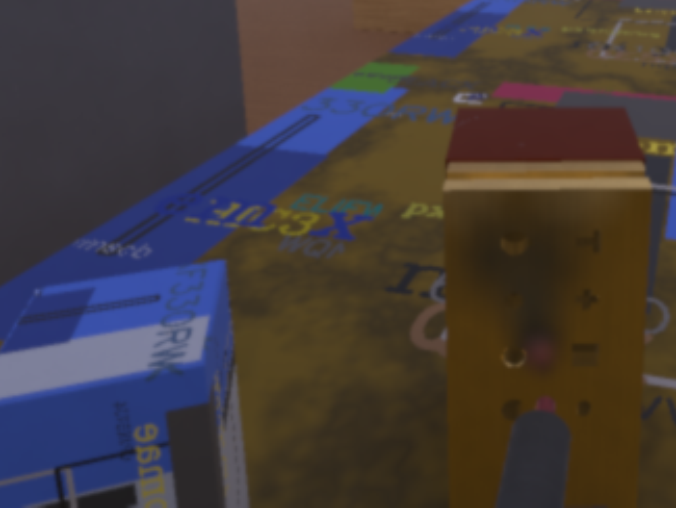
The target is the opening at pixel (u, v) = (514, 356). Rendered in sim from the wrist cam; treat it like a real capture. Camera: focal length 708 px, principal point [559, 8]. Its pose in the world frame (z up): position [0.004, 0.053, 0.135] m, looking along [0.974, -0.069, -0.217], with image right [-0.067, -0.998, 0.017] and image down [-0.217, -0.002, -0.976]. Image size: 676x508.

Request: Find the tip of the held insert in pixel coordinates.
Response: [546, 404]

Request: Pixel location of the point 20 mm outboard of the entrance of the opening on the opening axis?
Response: [513, 441]

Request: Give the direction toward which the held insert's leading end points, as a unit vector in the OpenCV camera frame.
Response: [0.10, -0.21, 0.97]

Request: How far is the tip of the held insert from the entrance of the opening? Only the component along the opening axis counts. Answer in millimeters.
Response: 4.8 mm

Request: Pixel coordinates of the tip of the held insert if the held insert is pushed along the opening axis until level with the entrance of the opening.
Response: [545, 385]

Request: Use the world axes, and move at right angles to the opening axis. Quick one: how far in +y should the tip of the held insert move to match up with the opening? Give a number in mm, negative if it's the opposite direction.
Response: 6.1

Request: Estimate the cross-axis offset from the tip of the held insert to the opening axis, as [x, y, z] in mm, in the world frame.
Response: [0.1, 6.1, 6.7]

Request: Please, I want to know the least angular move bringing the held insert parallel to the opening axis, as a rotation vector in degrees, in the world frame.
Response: [0, 0, 9]

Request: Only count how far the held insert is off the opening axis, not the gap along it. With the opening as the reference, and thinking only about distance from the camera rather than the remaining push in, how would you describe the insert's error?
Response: Further from the camera than the target

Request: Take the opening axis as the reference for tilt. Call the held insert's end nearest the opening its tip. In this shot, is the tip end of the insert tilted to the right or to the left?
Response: It's tilted to the right.

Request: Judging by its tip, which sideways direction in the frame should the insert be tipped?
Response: Left

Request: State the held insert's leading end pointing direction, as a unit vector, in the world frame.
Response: [0.99, -0.17, -0.01]

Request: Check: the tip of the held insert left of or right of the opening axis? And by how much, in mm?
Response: Right, 5.9 mm

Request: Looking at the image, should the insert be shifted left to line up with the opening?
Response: Yes
